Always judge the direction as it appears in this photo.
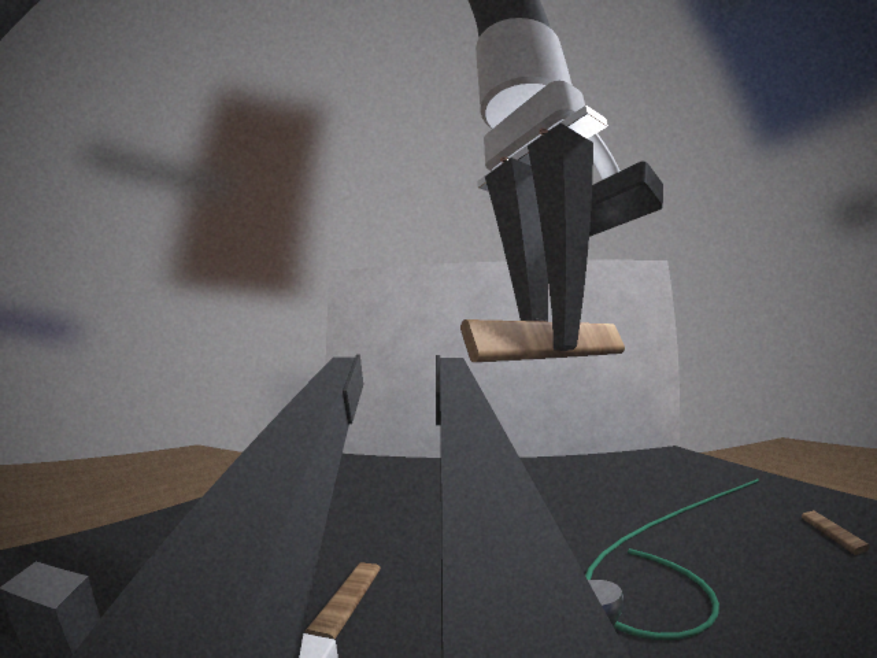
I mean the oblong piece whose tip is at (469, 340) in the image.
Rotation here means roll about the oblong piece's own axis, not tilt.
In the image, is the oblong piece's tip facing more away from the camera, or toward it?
Toward

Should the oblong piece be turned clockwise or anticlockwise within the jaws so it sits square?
Clockwise

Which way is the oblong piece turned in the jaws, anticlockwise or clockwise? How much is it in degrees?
23° anticlockwise
